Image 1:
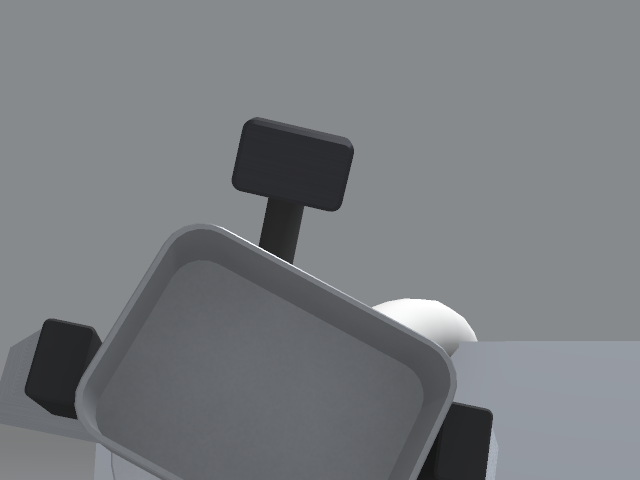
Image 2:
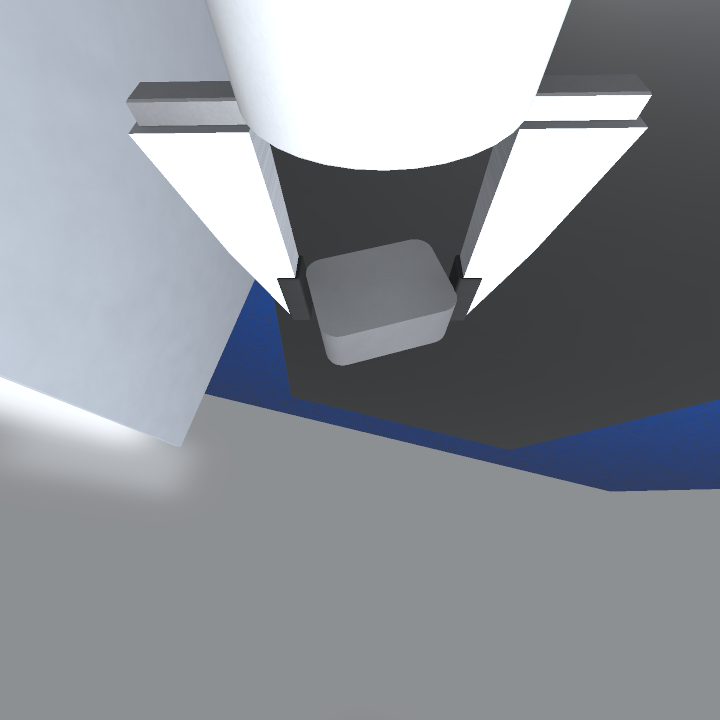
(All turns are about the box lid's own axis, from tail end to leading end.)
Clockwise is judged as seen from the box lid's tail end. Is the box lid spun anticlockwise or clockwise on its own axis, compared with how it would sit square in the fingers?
Anticlockwise
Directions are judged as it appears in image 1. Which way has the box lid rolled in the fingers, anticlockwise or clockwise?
Clockwise
